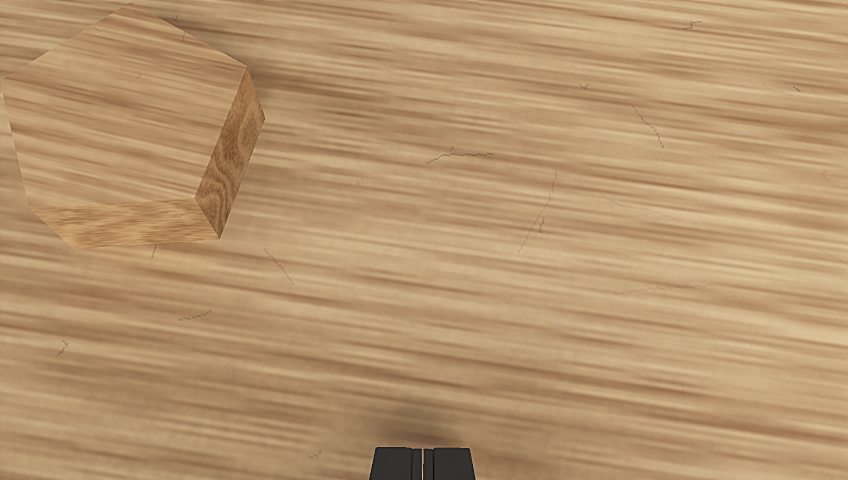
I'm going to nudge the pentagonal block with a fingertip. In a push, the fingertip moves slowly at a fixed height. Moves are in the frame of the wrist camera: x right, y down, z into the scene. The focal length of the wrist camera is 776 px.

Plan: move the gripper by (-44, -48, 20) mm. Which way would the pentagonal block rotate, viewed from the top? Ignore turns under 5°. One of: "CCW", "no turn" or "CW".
no turn

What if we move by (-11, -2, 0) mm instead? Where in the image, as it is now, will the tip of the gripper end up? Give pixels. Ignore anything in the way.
(351, 462)
